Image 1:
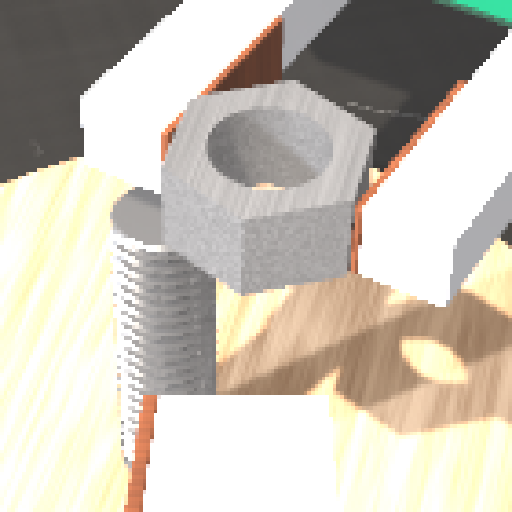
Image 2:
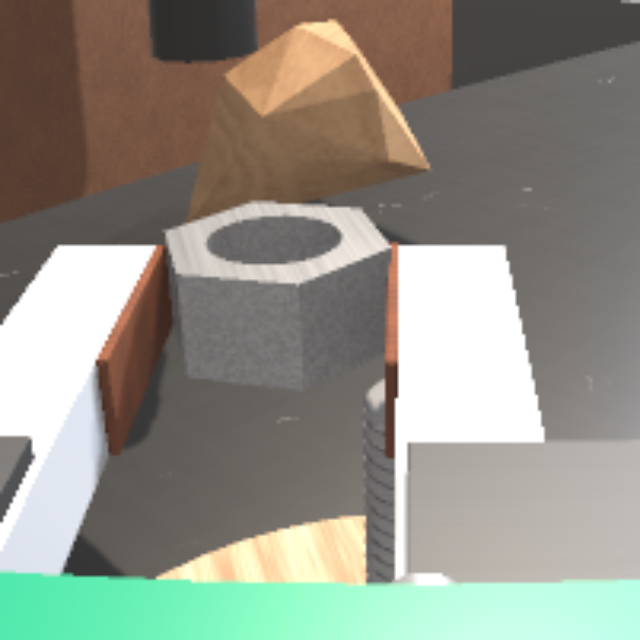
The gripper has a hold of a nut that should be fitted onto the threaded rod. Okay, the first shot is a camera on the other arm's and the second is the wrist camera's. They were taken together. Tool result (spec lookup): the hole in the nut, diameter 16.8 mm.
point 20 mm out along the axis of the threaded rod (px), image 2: [424, 254]
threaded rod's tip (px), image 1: [163, 213]
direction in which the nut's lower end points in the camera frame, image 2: [0.01, 0.91, 0.41]
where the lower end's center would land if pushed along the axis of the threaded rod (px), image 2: [283, 390]
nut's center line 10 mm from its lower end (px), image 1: [268, 168]
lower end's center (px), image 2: [280, 338]
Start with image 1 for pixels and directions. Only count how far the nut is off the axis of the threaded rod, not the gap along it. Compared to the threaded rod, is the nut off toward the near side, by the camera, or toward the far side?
Toward the near side, 11.1 mm.
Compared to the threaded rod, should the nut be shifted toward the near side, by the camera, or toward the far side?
Toward the far side, 11.1 mm.
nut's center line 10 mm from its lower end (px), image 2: [275, 266]
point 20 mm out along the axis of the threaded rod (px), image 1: [160, 100]
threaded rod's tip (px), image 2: [423, 398]
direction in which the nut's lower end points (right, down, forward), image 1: [-0.03, 0.64, 0.77]
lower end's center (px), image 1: [266, 225]
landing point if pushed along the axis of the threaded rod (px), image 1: [265, 266]
